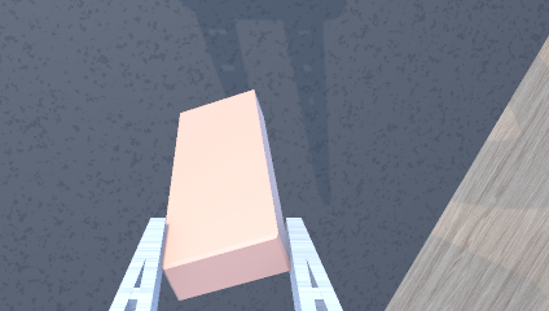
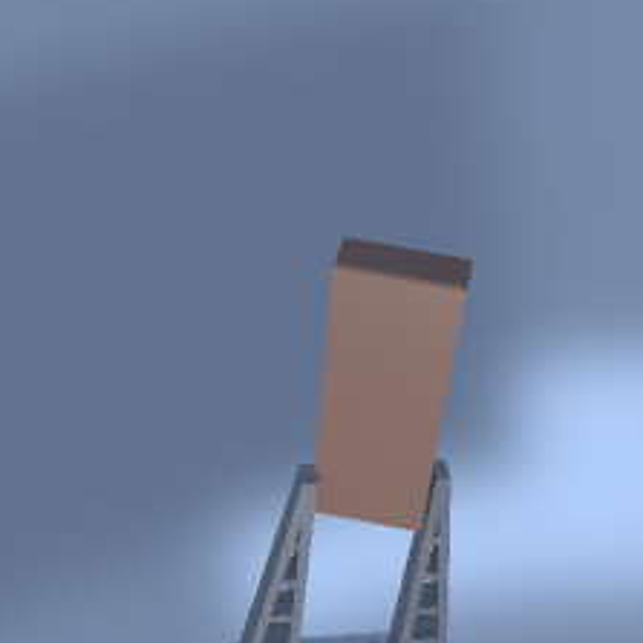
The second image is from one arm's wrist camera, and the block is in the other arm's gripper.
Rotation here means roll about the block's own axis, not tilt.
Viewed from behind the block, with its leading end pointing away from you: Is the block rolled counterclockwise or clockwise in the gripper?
counterclockwise

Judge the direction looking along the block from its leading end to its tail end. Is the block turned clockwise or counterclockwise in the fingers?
clockwise

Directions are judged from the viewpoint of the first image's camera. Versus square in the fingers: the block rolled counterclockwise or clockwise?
counterclockwise

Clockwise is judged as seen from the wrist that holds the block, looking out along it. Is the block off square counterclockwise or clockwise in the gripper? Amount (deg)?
counterclockwise, 19°
